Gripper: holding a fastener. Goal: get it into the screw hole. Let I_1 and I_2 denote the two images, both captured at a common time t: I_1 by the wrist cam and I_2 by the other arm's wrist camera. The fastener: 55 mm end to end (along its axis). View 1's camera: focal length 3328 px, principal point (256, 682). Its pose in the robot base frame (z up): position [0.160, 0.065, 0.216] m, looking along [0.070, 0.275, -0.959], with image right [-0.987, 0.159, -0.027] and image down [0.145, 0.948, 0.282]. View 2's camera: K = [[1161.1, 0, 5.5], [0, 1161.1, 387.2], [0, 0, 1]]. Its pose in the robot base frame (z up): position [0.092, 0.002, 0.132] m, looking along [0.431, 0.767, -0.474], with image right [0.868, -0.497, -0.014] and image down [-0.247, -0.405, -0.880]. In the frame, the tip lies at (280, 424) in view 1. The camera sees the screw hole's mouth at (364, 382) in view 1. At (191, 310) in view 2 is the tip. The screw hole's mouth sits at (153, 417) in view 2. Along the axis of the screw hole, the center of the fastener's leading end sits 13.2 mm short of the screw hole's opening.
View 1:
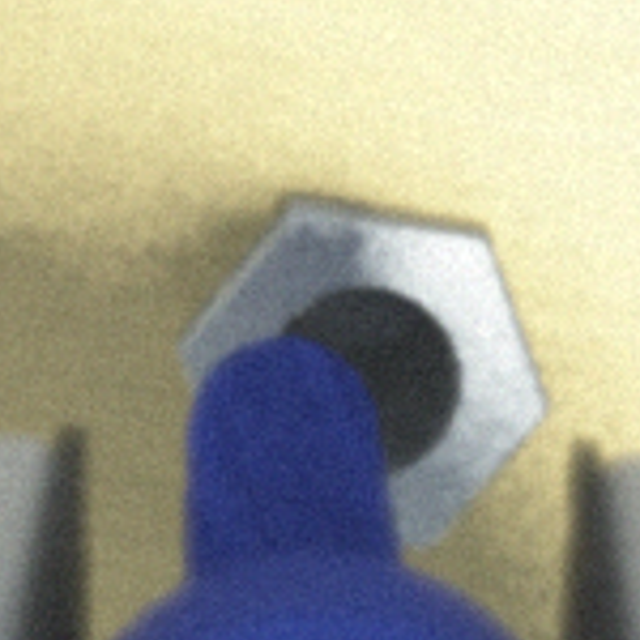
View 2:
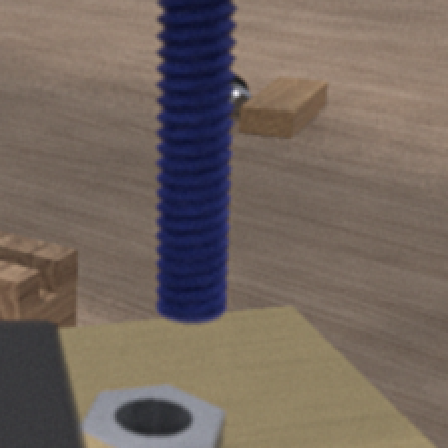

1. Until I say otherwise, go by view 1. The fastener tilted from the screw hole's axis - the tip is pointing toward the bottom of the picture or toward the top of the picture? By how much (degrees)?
1.1 degrees up
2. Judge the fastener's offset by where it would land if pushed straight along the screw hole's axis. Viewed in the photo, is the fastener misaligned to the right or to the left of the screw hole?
Left
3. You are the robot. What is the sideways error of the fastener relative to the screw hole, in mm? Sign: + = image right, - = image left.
-3.6 mm
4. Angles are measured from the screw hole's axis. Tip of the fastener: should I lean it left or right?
Right.
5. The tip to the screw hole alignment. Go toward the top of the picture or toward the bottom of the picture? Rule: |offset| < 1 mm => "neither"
neither
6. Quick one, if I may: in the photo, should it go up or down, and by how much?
Down, 0.8 mm
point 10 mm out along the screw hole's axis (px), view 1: (365, 427)
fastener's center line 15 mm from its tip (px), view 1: (288, 514)
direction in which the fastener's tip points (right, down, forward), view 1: [-0.01, -0.30, 0.95]
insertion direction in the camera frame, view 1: [0.03, -0.28, 0.96]
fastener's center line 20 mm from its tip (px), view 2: (194, 132)
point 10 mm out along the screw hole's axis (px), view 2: (157, 339)
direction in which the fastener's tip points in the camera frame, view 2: [0.06, 0.88, 0.47]
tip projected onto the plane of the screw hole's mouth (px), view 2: (184, 414)
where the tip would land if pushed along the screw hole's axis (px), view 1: (286, 365)
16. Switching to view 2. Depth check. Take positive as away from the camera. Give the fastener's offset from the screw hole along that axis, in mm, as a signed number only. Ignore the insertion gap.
+1.1
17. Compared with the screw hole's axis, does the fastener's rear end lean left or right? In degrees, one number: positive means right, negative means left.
-2.5
